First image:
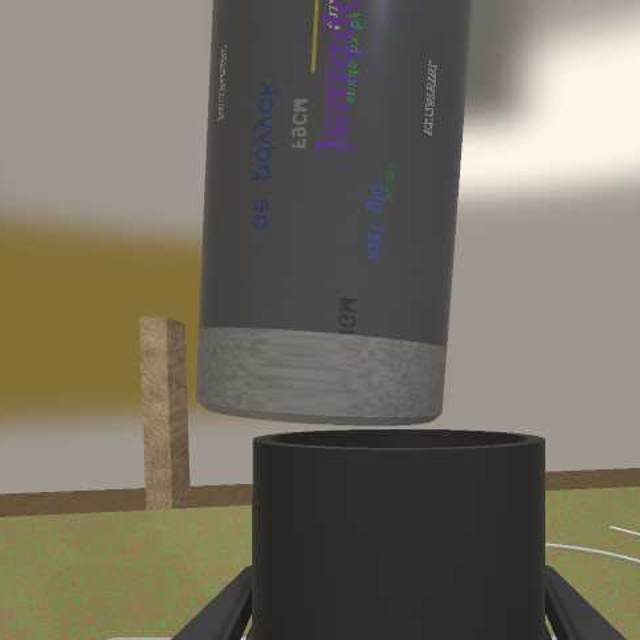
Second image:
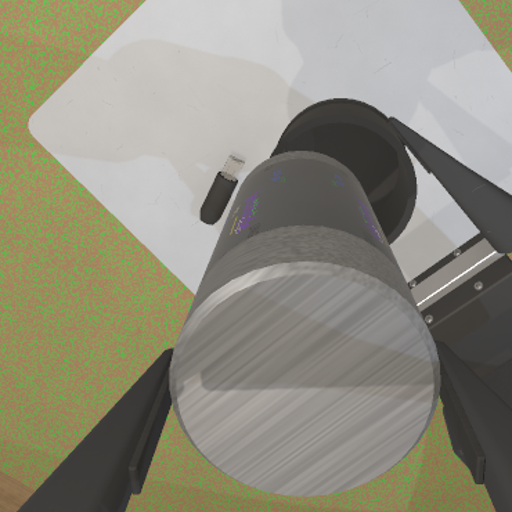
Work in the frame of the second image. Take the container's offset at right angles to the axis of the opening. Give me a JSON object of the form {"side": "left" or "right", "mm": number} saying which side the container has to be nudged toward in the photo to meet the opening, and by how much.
{"side": "right", "mm": 15}
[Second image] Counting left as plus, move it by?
-15 mm
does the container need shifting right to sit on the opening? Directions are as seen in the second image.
yes
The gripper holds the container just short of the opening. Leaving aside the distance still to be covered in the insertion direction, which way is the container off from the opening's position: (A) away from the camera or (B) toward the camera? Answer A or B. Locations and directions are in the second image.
A
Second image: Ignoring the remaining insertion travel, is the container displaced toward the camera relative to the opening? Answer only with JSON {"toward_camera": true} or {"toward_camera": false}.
{"toward_camera": false}
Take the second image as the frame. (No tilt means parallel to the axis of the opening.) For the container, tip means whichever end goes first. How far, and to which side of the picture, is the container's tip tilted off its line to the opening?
5° to the left
